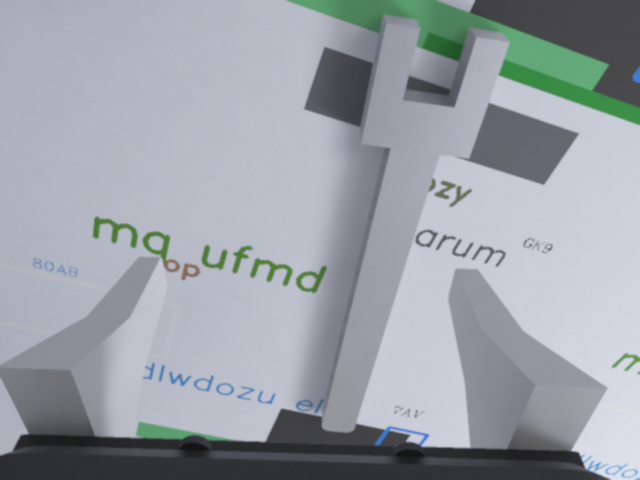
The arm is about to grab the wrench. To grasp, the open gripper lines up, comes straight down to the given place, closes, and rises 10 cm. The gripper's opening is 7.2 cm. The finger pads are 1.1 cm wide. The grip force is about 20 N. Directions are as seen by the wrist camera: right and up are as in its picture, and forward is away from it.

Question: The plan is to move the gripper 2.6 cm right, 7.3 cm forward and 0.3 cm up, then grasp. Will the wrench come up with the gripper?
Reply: Yes

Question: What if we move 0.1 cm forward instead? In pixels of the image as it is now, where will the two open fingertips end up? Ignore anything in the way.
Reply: (167, 272) and (452, 282)

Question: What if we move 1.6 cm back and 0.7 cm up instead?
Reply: (144, 243) and (469, 255)

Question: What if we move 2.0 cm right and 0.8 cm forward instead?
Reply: (250, 270) and (520, 280)

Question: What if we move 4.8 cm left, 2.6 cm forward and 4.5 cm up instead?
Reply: (28, 117) and (270, 127)

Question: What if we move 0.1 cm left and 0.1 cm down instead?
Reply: (159, 276) and (446, 287)

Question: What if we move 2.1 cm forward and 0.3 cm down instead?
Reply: (185, 276) and (434, 285)

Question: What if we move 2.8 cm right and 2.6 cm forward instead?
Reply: (282, 267) and (522, 275)
